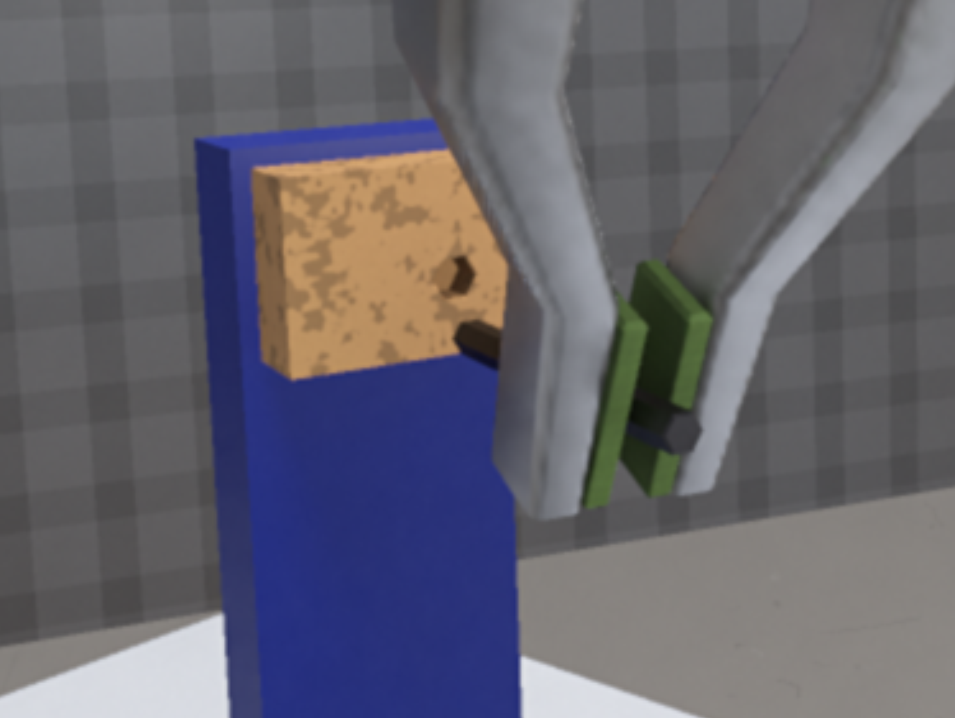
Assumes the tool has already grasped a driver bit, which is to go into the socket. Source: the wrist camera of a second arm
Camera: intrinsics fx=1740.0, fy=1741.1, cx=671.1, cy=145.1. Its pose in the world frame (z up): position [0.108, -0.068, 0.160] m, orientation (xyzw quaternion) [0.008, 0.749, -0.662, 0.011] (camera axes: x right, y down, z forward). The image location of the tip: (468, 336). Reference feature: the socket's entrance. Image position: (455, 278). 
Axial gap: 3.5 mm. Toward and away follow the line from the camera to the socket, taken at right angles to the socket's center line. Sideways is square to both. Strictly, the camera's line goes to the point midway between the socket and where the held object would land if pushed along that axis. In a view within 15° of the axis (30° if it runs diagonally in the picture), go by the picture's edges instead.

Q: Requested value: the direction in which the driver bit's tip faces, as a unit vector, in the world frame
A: [0.51, -0.86, 0.00]

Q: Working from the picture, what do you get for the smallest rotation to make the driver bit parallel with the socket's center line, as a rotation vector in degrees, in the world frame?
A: [0, 0, 0]

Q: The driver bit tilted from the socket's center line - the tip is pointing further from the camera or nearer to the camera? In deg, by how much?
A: 0°

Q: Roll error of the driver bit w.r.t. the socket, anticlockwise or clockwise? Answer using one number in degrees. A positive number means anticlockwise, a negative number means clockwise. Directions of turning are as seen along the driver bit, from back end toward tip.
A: -2

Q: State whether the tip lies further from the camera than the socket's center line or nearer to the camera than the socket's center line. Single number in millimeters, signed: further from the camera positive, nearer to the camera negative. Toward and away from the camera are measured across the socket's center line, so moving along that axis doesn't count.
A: +2

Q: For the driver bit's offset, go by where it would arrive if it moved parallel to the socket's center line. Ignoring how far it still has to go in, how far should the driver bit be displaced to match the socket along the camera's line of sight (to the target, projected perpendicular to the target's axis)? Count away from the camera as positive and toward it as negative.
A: -2 mm

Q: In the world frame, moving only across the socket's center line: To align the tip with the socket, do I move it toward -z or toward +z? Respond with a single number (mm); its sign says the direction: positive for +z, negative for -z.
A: +5
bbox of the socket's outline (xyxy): [434, 257, 475, 299]
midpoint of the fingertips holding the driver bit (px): (603, 471)
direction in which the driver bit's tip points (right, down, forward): [-0.51, -0.09, 0.86]
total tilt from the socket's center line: 0°
